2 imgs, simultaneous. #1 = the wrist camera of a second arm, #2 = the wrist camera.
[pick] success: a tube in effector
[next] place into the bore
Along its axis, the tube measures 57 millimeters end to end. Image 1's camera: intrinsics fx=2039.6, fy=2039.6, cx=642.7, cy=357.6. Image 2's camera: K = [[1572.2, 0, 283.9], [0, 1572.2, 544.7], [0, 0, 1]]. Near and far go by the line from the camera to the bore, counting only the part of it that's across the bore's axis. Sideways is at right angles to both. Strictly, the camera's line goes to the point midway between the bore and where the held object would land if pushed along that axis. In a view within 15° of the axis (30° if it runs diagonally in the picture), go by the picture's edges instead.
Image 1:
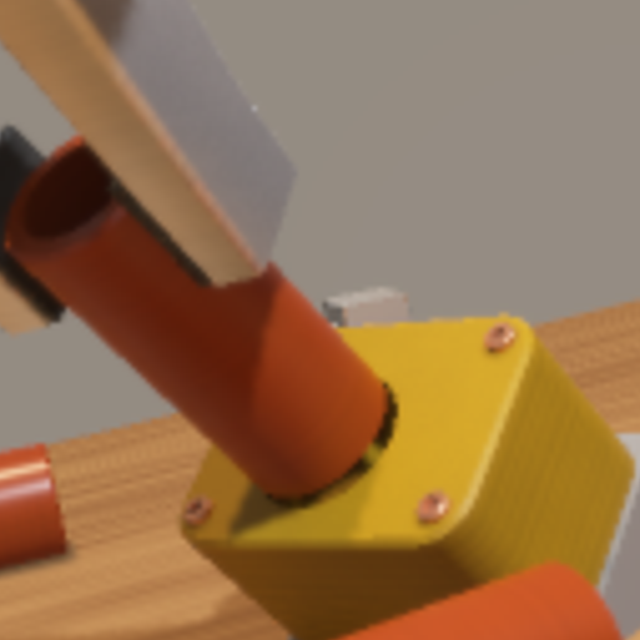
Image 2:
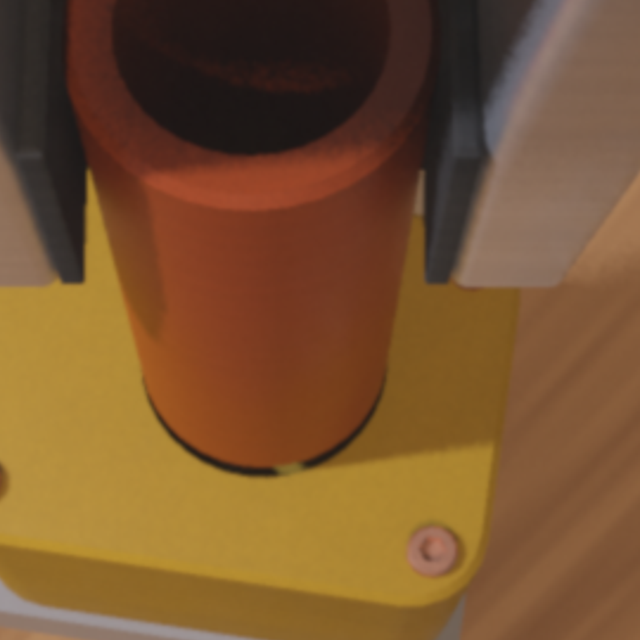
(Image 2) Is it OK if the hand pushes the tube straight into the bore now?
Yes. It's lined up and straight, so push it straight in.
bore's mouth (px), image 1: [327, 440]
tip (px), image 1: [316, 429]
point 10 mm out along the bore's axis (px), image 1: [290, 402]
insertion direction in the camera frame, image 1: [0.45, 0.59, 0.67]
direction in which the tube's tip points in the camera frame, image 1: [0.45, 0.58, 0.68]
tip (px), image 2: [263, 348]
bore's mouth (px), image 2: [264, 359]
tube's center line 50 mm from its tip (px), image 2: [253, 86]
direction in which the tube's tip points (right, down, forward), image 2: [0.00, 0.24, 0.97]
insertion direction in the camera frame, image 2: [0.00, 0.23, 0.97]
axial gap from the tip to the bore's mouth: 3.0 mm
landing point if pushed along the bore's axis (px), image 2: [264, 358]
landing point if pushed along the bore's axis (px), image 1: [327, 440]
